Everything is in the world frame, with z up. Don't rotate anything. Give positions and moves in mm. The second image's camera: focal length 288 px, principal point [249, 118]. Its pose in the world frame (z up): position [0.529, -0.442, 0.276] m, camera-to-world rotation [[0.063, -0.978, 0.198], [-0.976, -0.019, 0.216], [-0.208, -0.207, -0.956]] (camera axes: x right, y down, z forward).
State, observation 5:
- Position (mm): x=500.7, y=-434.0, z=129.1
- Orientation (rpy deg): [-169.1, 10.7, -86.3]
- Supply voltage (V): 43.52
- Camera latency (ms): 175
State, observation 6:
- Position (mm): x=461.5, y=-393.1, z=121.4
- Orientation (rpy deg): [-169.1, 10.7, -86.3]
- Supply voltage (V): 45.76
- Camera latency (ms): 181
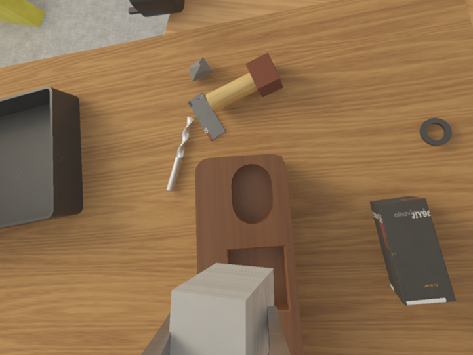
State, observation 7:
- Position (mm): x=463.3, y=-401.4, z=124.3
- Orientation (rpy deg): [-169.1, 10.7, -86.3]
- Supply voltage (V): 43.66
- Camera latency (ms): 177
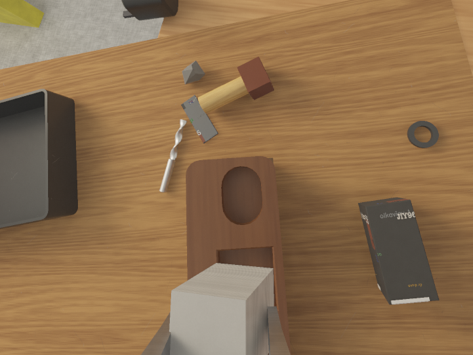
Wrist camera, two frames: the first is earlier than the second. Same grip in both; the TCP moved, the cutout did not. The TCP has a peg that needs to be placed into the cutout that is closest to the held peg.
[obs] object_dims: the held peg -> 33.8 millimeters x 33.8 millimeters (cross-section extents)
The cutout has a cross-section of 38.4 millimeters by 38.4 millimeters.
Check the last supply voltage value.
43.66 V
